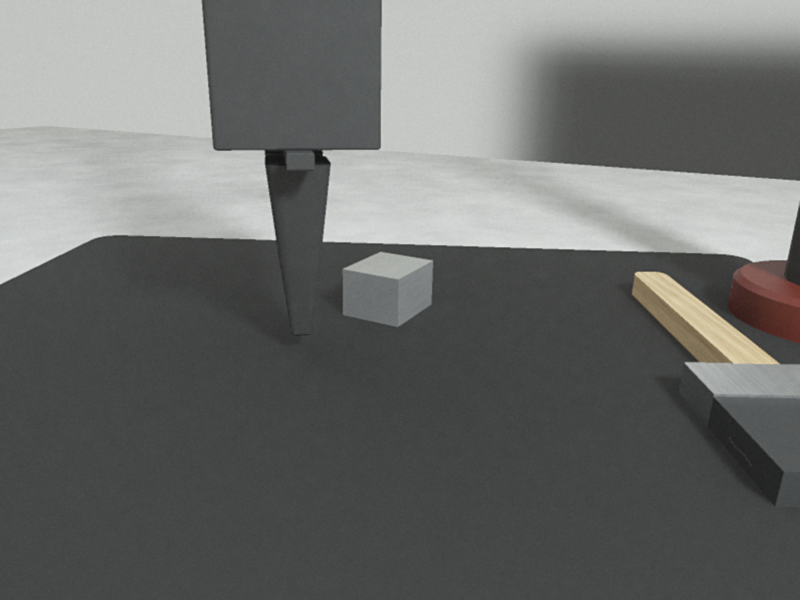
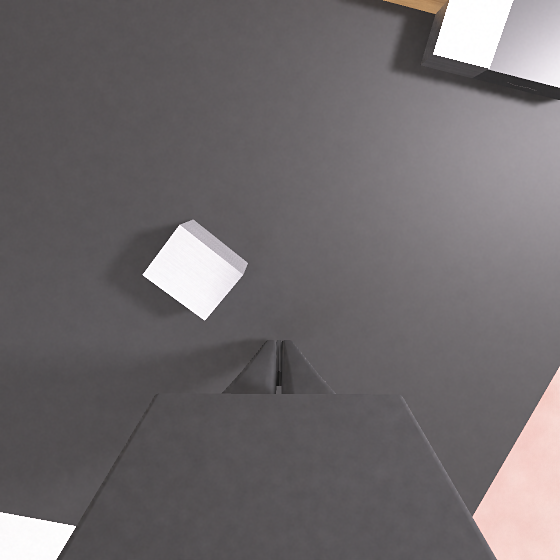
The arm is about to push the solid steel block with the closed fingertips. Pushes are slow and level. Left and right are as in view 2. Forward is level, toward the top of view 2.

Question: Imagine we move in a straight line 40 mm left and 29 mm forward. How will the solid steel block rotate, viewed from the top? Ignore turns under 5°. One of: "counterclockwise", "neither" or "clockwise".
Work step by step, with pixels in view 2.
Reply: The push goes from (279, 346) to (206, 299).
In view 2, it goes mostly left.
The center of mass is at (198, 268).
The push's line passes below the center of mass.
Pushing left, below the center of mass, turns it clockwise.
Answer: clockwise
